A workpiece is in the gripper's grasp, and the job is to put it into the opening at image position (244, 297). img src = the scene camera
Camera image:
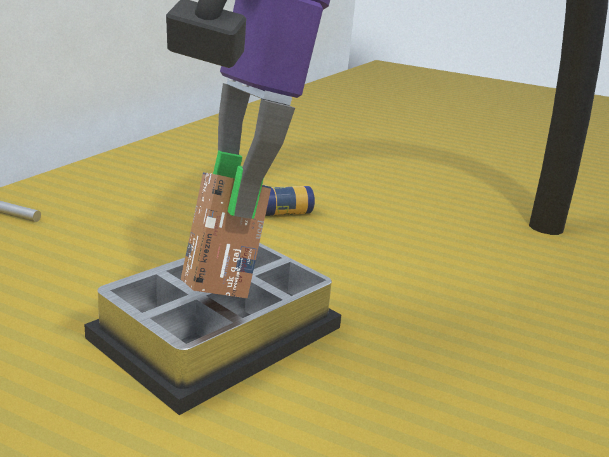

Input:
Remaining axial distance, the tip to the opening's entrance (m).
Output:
0.0122 m
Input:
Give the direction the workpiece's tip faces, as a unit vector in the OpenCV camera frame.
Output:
[-0.21, 0.98, 0.04]
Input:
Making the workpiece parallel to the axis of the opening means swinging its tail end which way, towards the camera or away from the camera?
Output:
towards
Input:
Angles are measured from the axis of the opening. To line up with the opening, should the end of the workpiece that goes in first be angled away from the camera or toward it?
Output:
away
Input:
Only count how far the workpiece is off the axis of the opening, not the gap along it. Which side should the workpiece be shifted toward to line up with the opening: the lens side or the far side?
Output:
the far side
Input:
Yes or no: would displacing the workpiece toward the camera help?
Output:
No
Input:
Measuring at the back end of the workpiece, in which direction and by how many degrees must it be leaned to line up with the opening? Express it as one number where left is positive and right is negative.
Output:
+9°
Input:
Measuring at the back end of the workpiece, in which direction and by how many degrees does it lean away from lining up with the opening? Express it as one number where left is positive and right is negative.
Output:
-9°
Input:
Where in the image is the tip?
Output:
(213, 288)
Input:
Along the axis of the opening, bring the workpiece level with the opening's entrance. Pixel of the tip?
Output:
(212, 302)
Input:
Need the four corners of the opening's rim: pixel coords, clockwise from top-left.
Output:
(206, 295), (246, 279), (283, 299), (242, 318)
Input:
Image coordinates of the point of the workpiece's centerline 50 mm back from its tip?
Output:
(227, 224)
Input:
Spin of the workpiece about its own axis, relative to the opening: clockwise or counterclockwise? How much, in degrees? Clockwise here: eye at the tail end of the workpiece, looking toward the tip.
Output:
clockwise, 26°
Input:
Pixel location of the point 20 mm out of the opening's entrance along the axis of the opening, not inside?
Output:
(245, 275)
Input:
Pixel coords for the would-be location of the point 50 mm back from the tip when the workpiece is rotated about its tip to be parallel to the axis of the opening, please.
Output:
(215, 228)
